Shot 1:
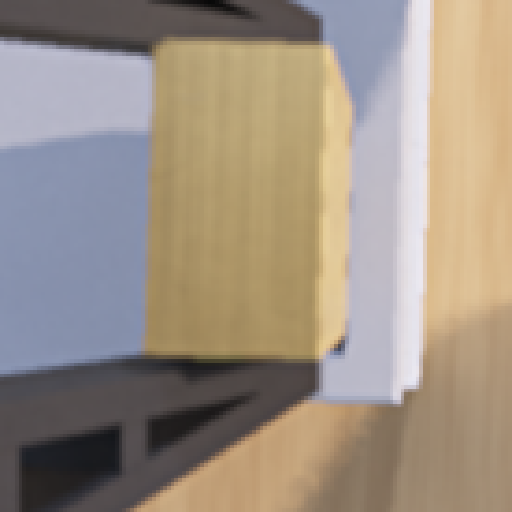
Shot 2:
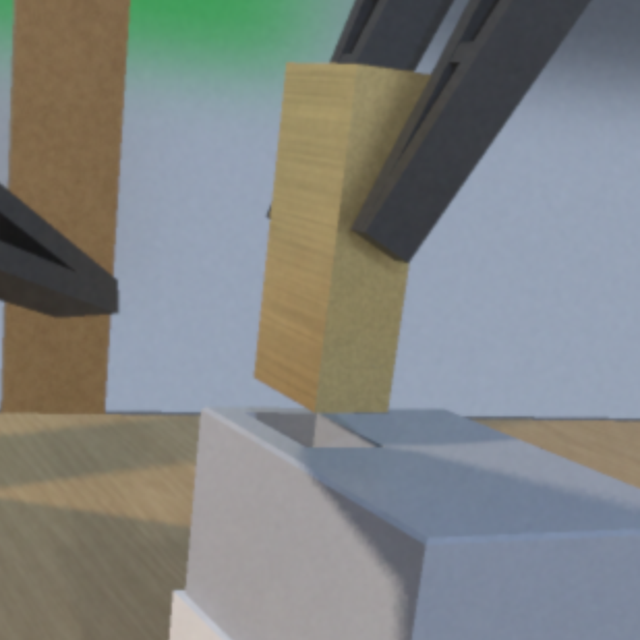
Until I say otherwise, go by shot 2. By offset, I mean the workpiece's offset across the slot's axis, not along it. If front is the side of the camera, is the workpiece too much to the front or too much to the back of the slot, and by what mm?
Too much to the front, 2.8 mm.

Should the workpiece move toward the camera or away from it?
away

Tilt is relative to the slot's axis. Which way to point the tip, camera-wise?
Toward the camera.
